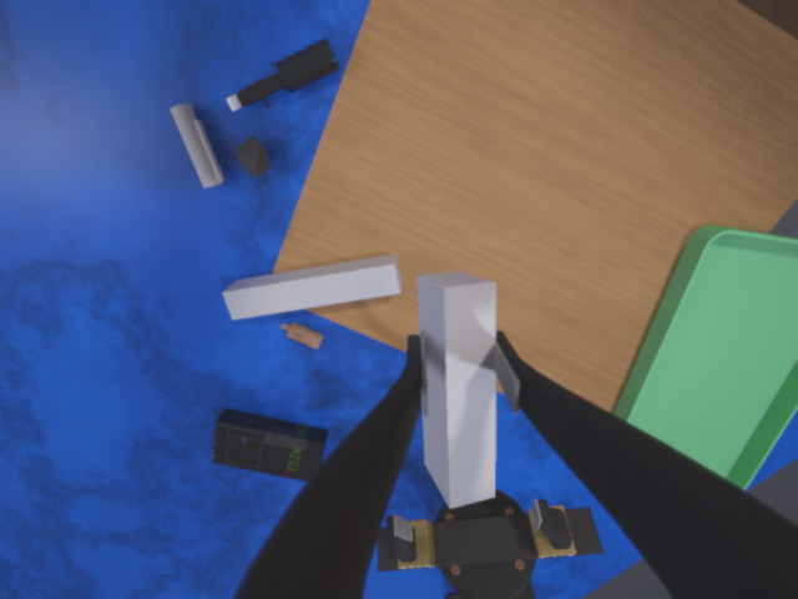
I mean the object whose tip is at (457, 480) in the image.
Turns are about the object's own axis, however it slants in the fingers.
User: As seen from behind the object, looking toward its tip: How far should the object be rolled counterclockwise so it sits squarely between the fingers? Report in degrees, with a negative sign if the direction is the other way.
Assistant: -18
